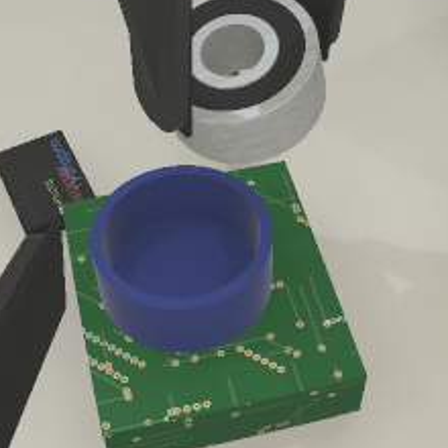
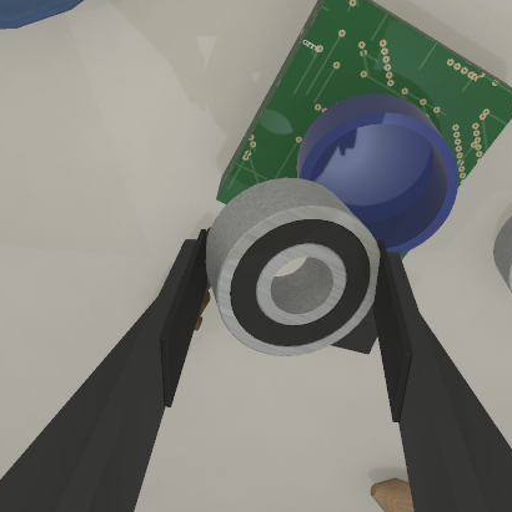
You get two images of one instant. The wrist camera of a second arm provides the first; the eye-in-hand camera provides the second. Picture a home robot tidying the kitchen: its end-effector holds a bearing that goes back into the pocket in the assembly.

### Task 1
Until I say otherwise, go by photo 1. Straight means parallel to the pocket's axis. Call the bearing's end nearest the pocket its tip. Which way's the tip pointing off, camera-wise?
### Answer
Away from the camera.
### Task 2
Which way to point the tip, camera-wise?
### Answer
Toward the camera.
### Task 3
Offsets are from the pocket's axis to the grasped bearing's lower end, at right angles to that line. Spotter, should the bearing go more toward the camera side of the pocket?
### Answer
Yes
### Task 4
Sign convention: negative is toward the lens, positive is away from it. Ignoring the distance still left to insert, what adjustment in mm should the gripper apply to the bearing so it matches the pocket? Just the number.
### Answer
-17.7
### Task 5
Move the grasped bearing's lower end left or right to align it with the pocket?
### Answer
left
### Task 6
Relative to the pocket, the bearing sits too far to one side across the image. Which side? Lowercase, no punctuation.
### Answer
right
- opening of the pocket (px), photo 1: [181, 232]
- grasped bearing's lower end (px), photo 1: [245, 94]
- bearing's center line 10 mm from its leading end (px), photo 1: [236, 64]
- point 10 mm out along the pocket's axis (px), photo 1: [178, 200]
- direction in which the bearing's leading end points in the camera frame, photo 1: [0.17, 0.41, 0.89]
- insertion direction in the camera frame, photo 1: [0.00, 0.62, 0.79]
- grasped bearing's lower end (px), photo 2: [281, 250]
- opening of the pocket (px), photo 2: [377, 190]
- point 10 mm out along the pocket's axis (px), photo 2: [383, 209]
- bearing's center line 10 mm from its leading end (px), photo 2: [294, 273]
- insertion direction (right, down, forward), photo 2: [0.02, -0.49, 0.87]
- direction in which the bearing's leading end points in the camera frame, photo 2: [-0.25, -0.43, 0.87]
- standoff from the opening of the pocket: 20.8 mm
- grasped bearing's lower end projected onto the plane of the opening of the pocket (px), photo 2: [282, 206]
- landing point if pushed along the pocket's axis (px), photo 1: [246, 165]
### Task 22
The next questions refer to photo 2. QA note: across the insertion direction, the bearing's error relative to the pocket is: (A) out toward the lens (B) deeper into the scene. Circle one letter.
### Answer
B
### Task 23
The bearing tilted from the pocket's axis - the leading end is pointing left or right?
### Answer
left
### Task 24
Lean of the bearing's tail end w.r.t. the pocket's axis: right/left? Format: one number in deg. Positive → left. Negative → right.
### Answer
-16
